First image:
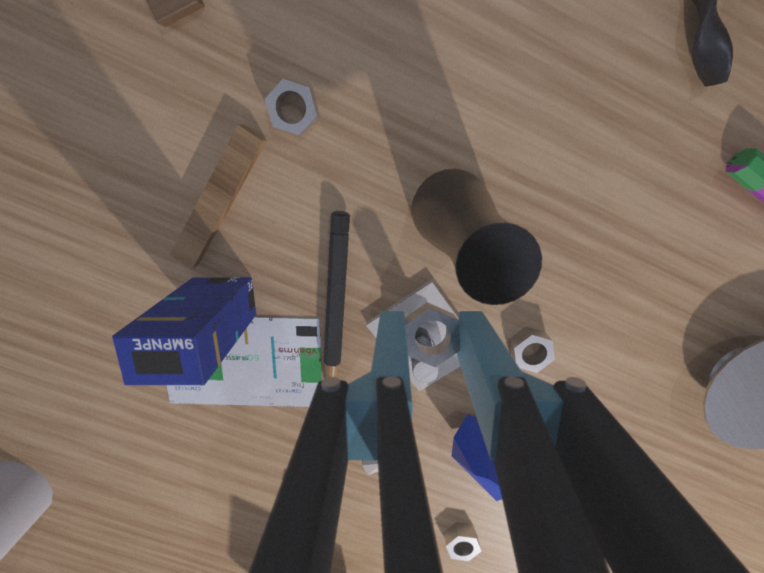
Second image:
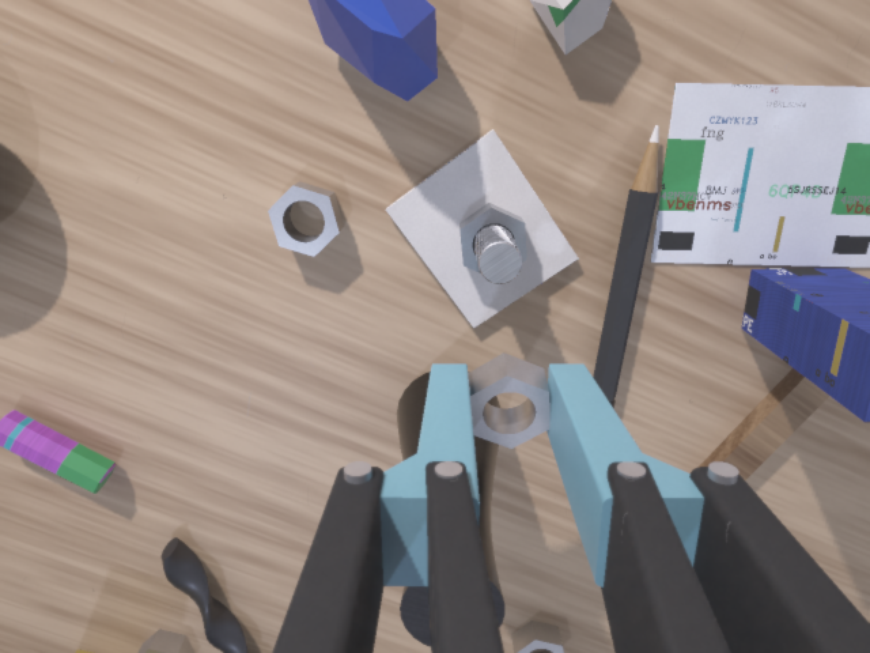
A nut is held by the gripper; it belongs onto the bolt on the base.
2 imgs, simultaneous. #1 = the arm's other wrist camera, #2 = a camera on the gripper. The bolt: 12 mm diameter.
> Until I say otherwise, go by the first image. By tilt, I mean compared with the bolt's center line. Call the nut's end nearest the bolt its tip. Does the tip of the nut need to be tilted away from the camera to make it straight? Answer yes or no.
no
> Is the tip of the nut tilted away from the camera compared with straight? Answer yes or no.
yes
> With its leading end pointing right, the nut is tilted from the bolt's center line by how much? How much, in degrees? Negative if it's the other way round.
-3
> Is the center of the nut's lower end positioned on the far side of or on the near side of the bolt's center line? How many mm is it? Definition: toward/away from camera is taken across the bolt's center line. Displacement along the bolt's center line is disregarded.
Near side, 28 mm
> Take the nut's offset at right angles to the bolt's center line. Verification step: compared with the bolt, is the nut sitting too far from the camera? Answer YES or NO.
NO
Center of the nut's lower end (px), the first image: (429, 330)
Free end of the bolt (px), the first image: (425, 371)
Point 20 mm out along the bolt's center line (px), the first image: (430, 398)
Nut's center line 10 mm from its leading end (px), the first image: (432, 337)
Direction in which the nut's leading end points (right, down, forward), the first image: [0.00, -0.16, 0.99]
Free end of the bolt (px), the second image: (500, 263)
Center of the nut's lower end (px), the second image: (506, 388)
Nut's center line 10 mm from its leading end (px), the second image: (509, 413)
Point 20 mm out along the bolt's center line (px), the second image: (507, 284)
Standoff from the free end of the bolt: 17 mm
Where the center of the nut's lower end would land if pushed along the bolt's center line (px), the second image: (500, 362)
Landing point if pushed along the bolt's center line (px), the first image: (425, 312)
